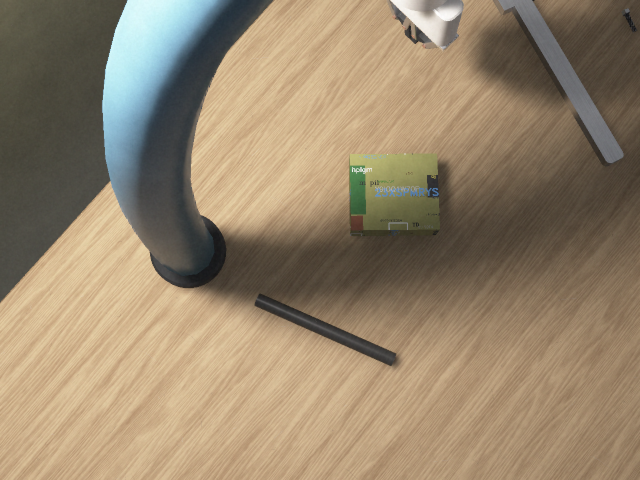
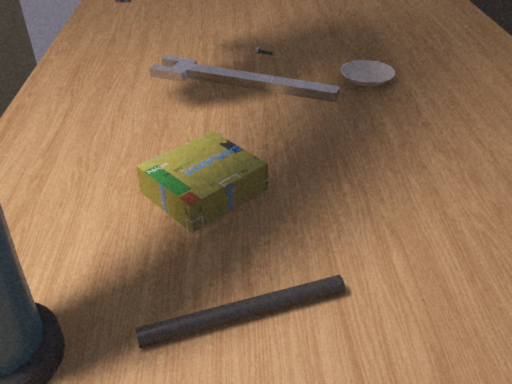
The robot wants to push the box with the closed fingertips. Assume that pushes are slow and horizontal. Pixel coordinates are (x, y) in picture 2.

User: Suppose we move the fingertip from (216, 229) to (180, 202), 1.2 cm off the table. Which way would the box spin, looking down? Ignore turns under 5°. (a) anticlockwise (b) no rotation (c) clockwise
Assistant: c
